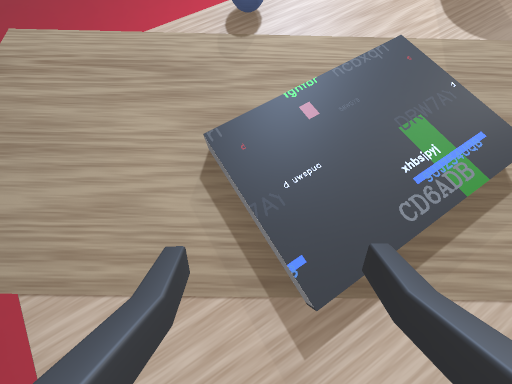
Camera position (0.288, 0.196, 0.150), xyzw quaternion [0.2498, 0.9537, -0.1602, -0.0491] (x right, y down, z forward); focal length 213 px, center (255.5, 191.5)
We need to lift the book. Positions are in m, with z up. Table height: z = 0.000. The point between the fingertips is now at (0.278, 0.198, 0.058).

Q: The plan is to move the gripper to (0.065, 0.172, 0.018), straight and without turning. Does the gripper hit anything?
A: Yes

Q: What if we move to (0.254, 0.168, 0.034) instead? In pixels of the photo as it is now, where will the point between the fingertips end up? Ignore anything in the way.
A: (281, 191)

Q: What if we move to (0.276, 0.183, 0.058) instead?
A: (262, 224)
